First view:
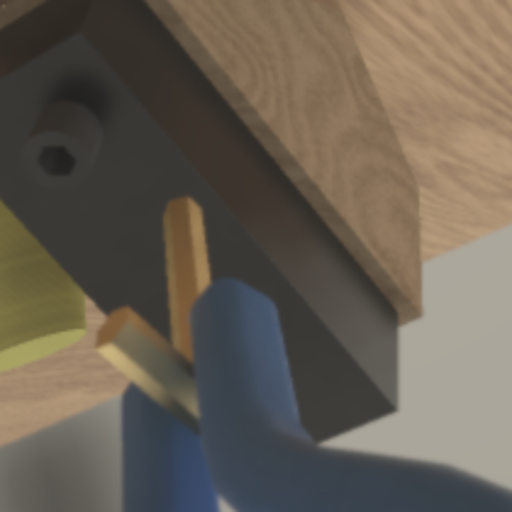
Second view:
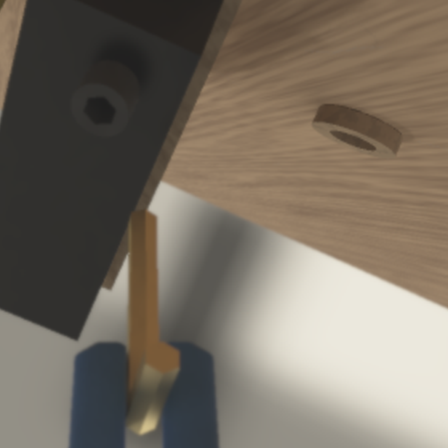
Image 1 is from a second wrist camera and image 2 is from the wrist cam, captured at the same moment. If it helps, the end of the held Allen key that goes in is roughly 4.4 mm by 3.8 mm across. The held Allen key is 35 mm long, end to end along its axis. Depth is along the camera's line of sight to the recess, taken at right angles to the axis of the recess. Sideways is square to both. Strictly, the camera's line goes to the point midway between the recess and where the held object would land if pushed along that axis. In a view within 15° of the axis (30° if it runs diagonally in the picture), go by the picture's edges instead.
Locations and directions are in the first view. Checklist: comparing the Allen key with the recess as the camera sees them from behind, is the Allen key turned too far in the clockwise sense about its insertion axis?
No
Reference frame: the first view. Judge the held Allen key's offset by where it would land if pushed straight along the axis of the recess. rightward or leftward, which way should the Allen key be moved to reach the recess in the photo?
leftward
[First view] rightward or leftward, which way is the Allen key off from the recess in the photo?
rightward
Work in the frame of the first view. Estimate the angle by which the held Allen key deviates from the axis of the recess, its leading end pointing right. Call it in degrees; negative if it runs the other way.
-9
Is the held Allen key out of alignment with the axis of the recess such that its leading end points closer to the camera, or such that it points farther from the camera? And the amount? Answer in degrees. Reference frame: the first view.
Farther, 12 degrees
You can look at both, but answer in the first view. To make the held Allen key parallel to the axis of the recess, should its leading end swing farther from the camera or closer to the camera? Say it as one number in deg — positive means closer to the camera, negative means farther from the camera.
+12
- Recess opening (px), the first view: (56, 161)
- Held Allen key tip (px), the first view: (181, 211)
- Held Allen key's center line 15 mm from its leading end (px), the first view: (189, 288)
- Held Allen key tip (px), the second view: (143, 218)
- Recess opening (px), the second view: (99, 110)
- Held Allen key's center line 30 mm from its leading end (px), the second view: (142, 392)
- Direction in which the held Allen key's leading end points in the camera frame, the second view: [0.00, -0.79, 0.61]
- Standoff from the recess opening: 4.5 mm
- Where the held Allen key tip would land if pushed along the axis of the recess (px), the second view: (150, 199)
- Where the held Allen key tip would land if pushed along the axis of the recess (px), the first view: (188, 187)
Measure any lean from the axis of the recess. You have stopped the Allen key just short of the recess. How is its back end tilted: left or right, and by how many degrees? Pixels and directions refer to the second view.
Right, 15°
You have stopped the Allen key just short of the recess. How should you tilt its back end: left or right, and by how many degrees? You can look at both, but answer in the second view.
Left, 15°
